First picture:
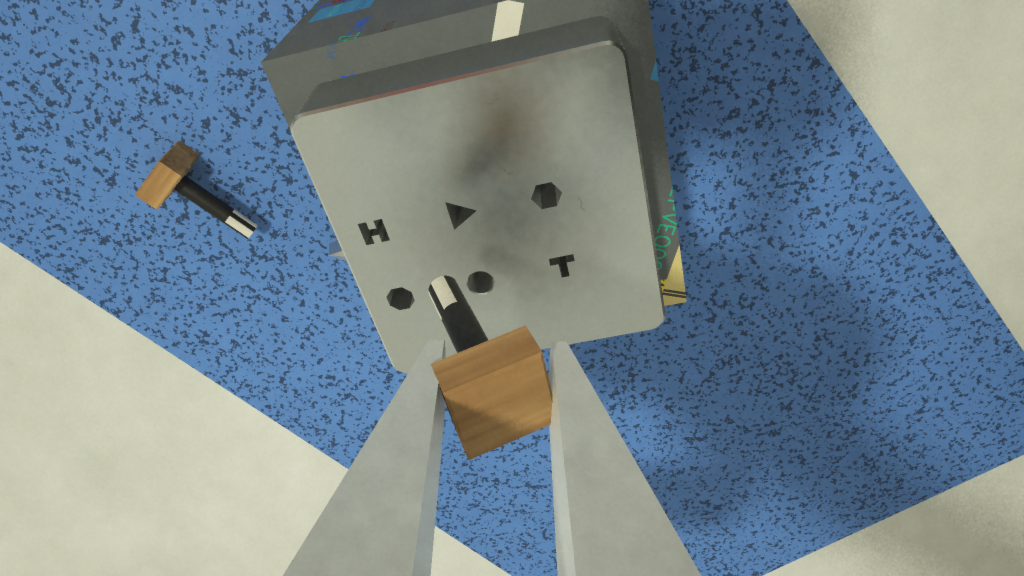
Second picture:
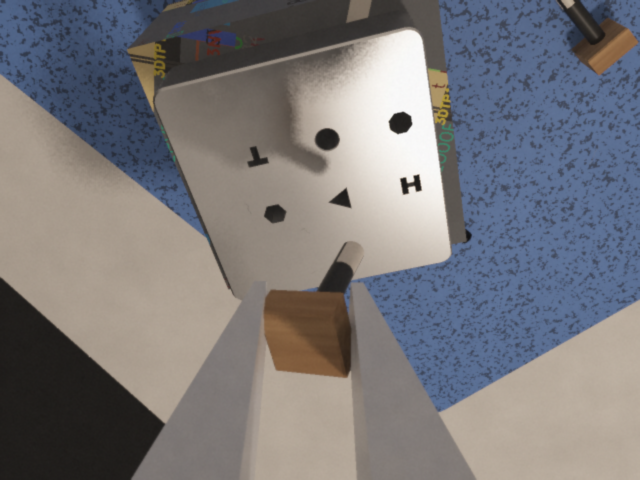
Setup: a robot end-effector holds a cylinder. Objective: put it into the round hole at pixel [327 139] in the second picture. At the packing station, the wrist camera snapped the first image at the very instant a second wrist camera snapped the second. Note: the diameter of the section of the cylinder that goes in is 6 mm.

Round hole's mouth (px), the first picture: (480, 283)
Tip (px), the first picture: (443, 288)
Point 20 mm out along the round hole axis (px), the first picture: (477, 333)
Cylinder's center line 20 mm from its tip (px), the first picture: (474, 348)
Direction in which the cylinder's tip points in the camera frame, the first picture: [-0.35, -0.53, 0.77]
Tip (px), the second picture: (352, 251)
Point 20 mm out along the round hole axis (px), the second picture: (329, 172)
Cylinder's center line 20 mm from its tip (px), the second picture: (327, 298)
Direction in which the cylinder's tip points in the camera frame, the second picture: [0.34, -0.52, 0.78]
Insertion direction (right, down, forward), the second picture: [-0.02, -0.56, 0.83]
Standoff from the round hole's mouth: 28.4 mm
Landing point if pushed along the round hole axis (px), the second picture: (346, 196)
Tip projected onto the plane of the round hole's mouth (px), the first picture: (453, 218)

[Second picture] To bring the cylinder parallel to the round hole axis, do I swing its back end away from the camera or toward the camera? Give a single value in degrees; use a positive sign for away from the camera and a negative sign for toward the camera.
2

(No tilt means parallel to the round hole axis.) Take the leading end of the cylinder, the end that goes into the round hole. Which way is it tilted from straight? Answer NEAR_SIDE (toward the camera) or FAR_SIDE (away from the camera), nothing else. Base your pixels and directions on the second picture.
FAR_SIDE

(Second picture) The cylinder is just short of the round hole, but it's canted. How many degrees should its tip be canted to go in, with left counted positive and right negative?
+20°

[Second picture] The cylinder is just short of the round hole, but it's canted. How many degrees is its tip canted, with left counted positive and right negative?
-20°

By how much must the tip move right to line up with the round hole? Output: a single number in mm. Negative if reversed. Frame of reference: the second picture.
-4.0

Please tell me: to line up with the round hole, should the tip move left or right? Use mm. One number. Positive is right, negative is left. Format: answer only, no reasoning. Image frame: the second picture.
-4.0

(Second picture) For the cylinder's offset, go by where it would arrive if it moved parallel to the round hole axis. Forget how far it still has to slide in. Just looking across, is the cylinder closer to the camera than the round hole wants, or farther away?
farther away

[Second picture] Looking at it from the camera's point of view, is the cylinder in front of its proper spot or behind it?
behind

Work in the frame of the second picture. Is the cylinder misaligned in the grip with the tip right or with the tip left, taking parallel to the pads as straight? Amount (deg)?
Right, 20°

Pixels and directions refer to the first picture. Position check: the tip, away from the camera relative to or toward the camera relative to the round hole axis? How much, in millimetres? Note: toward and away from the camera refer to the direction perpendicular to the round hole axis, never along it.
Toward, 17.1 mm
